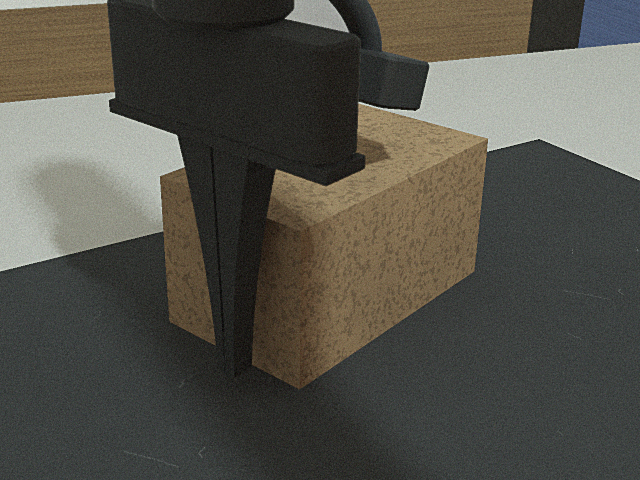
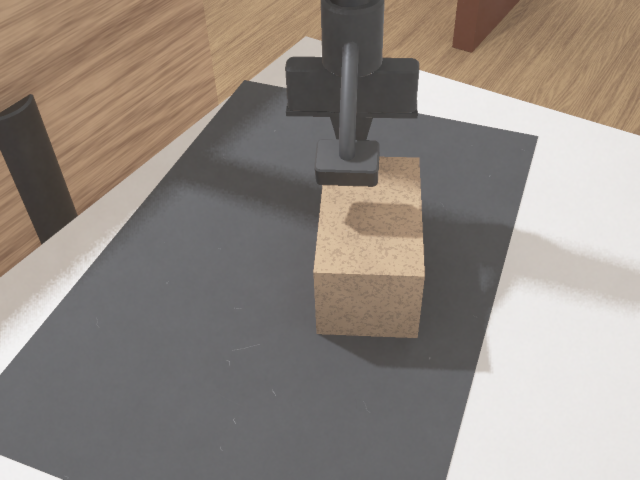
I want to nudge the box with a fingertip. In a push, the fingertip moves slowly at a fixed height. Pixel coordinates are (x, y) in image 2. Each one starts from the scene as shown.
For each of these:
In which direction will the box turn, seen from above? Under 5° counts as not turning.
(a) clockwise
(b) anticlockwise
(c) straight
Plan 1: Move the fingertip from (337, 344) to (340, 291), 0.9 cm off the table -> a
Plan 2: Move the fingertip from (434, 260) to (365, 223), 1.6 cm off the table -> b
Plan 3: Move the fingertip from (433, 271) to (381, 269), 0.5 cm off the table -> c
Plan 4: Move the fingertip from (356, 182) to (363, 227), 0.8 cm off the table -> c
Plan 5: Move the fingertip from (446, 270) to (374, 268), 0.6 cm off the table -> c
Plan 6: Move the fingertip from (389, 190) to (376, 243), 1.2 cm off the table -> c
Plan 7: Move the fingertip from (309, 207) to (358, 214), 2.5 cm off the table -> a
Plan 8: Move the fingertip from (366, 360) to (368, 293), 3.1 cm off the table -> c
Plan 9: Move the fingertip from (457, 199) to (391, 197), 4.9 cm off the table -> b
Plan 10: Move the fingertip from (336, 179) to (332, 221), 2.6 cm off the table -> b
